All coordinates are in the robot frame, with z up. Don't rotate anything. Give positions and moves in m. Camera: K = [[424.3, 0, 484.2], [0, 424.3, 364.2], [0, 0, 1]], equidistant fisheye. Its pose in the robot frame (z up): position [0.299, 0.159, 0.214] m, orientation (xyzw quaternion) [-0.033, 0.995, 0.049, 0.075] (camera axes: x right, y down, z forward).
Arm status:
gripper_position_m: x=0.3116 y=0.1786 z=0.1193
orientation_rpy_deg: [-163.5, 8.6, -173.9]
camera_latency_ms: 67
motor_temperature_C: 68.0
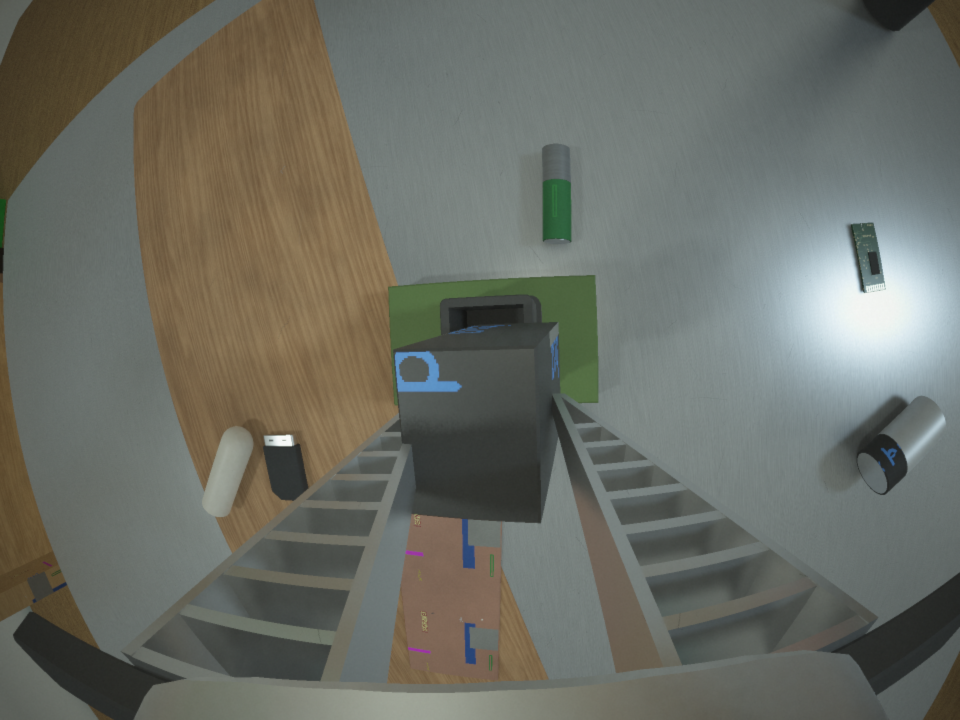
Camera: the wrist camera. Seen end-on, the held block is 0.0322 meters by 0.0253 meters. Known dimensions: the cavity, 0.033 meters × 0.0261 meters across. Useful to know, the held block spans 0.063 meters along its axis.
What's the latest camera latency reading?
67 ms
